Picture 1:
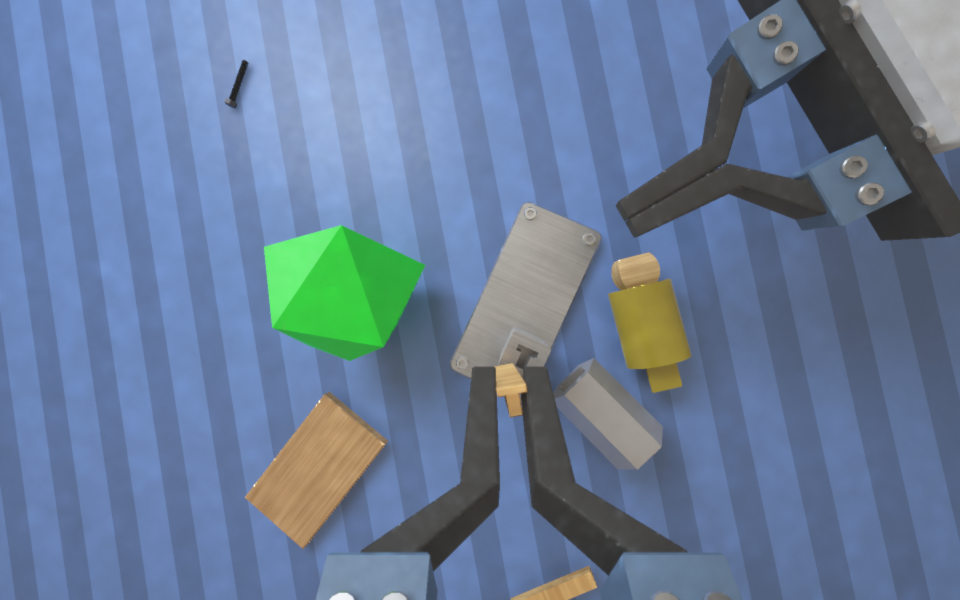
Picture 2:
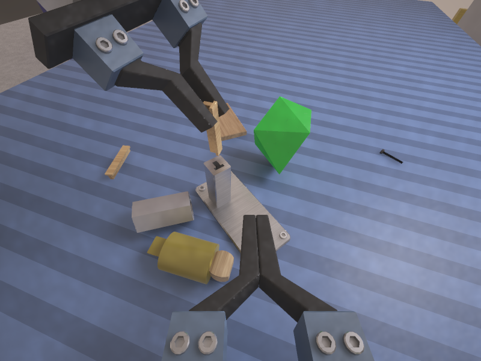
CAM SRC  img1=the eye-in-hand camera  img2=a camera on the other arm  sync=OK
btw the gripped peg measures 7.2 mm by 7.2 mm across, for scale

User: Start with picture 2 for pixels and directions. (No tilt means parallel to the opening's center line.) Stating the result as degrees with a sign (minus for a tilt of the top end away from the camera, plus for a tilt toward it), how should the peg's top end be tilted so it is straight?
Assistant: -4°
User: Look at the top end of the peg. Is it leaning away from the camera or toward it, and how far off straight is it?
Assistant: Toward the camera, 4 degrees
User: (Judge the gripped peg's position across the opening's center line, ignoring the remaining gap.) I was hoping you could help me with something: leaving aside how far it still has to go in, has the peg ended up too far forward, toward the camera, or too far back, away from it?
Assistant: back
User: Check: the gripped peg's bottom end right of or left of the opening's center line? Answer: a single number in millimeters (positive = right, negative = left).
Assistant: -0.2
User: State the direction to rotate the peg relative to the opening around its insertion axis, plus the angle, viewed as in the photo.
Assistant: clockwise, 35°
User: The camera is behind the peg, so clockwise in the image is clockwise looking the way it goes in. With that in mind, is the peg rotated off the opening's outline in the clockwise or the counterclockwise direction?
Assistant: It's rotated off in the counterclockwise direction.
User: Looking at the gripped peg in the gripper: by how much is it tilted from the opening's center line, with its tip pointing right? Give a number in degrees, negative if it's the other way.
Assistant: 3
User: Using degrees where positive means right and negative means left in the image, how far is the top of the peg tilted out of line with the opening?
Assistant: -3°
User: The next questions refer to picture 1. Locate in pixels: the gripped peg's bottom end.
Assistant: (504, 375)
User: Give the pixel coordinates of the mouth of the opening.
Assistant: (524, 358)
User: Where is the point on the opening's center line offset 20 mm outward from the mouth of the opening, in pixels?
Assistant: (526, 366)
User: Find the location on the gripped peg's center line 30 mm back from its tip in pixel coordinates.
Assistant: (510, 393)
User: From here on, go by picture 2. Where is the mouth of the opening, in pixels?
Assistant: (217, 164)
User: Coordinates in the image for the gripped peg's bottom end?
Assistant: (215, 151)
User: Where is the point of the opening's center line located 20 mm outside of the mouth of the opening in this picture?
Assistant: (215, 143)
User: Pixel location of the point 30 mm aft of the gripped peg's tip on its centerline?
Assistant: (210, 117)
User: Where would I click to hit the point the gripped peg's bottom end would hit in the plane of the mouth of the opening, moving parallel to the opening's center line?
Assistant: (216, 156)
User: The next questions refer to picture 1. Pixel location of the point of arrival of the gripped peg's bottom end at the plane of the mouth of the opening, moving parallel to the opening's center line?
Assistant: (504, 373)
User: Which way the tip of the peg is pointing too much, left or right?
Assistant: It points too much to the left.
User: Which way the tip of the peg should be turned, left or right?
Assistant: It should be turned to the right.
